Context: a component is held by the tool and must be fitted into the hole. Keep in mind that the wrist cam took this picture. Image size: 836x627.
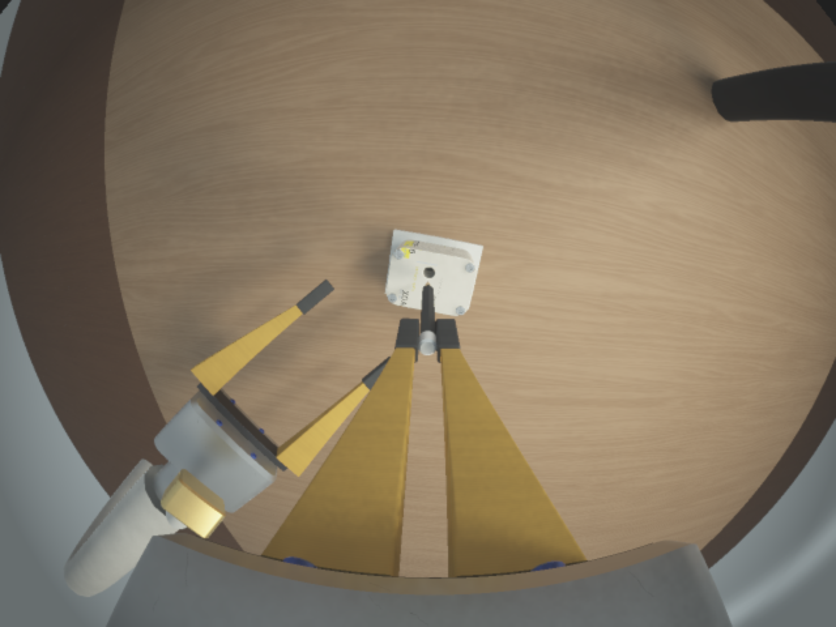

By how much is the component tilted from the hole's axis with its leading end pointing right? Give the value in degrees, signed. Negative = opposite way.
-3
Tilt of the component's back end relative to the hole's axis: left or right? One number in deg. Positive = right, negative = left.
+3
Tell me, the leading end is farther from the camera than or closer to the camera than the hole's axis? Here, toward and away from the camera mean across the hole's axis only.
Farther
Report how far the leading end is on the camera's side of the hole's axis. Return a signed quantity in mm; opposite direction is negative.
-4.0
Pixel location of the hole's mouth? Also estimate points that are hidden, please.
(428, 272)
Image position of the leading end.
(427, 281)
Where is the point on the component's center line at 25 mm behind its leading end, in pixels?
(427, 293)
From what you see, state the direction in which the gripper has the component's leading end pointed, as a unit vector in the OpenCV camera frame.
[0.04, -0.43, 0.90]
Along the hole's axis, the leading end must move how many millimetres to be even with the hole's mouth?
Unclear from this far: probably 0 to 22 mm. A closer look would settle it.
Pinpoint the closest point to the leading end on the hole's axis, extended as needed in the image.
(428, 276)
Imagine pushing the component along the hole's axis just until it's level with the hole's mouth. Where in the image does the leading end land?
(428, 278)
